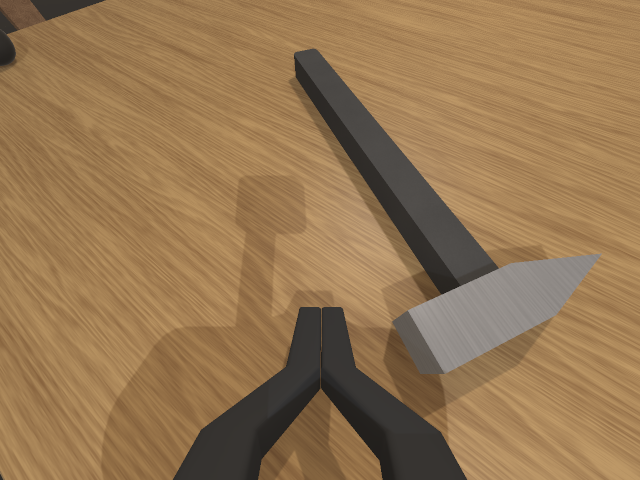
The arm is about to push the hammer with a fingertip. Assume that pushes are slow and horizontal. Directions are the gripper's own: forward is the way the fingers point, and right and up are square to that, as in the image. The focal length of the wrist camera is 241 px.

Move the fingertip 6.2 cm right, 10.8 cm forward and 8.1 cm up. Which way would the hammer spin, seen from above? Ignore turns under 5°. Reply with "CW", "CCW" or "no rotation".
CW
